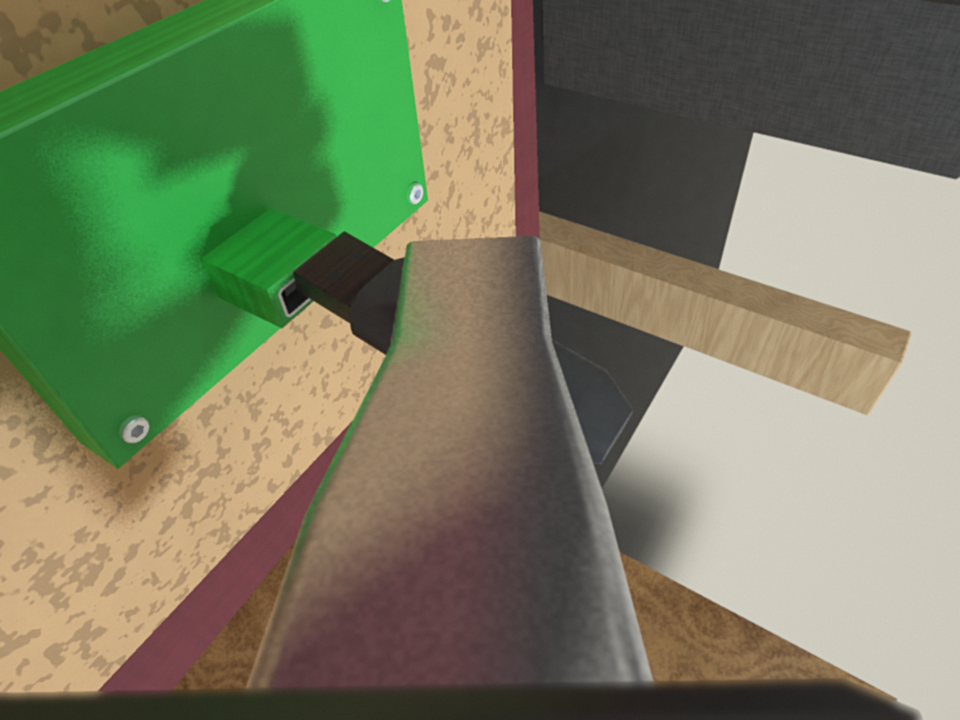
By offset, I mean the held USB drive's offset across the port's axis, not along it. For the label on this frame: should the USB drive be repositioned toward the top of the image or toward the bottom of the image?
Bottom
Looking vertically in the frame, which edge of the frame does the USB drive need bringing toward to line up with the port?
The bottom edge
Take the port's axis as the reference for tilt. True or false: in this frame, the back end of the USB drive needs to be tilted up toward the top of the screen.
True
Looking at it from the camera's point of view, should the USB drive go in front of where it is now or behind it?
behind
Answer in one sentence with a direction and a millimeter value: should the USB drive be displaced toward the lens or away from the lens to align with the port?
It should be displaced 1.9 mm away from the lens.
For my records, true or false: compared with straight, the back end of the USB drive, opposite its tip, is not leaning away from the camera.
False
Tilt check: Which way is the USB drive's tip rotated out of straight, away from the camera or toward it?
The tip is rotated 8° toward the camera.
